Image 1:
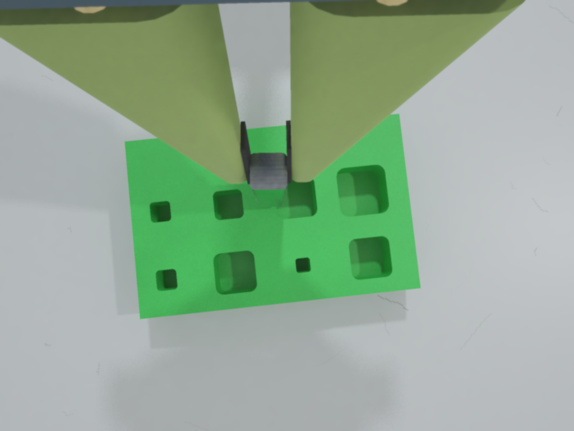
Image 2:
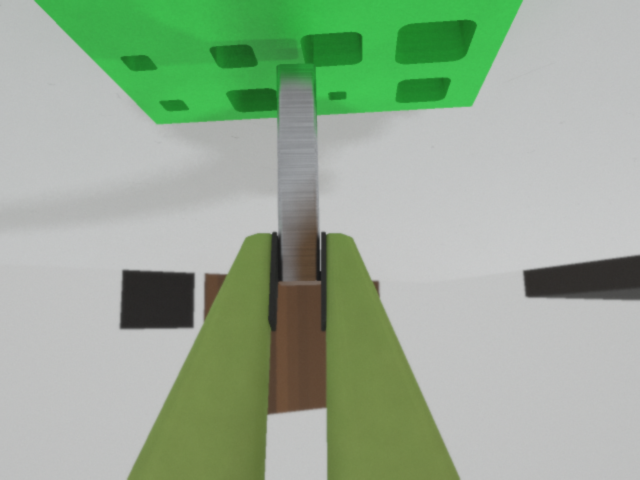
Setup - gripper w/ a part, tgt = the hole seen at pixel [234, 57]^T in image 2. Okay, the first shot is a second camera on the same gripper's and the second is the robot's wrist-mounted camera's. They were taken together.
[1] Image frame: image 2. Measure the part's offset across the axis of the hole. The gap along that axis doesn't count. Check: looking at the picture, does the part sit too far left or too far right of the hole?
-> Too far right

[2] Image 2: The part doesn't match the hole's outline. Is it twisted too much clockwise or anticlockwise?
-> clockwise

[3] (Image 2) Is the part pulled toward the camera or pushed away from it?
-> pulled
